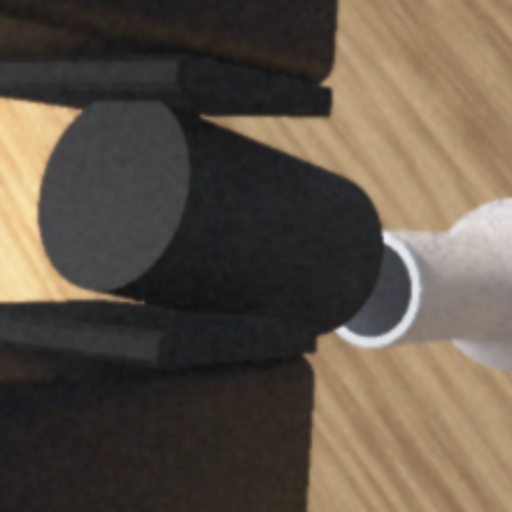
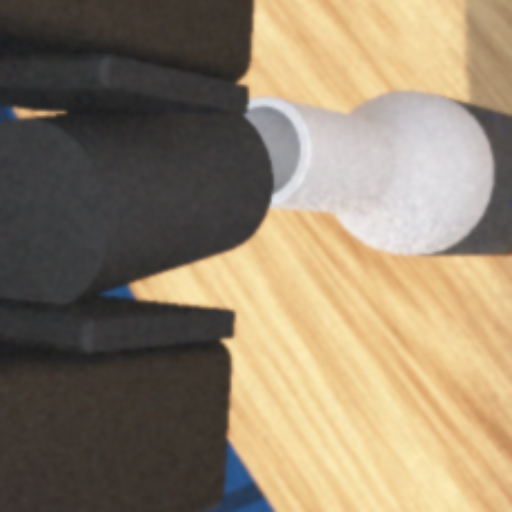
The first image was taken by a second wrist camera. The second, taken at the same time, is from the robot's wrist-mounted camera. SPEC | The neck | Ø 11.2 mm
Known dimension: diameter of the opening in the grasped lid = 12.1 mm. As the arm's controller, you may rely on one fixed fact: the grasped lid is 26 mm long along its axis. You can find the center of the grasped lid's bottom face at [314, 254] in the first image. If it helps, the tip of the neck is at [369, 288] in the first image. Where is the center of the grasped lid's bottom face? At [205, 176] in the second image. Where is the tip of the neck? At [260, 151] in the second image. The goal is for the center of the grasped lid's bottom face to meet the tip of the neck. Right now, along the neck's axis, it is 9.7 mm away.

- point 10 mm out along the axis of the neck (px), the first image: [312, 290]
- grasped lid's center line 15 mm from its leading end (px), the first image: [207, 220]
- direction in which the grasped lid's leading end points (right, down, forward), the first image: [0.54, 0.22, 0.81]
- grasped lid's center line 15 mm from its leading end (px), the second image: [113, 196]
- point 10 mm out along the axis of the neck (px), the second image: [205, 143]
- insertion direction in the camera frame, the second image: [0.51, 0.06, 0.86]
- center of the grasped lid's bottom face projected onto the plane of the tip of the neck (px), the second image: [259, 182]
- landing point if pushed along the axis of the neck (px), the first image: [370, 255]
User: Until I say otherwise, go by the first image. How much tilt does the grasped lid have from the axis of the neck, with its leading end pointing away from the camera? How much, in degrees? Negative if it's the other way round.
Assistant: -2
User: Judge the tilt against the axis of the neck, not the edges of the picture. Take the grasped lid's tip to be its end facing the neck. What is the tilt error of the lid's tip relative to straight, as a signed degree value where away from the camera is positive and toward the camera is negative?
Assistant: -2°
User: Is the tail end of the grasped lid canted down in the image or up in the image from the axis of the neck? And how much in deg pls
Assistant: 10° up
